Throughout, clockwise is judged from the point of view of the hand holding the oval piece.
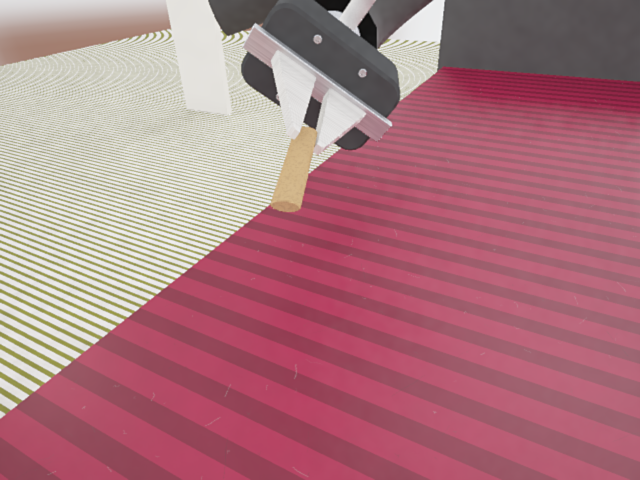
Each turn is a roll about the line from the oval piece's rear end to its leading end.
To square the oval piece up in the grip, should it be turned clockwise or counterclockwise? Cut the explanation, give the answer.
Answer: Counterclockwise
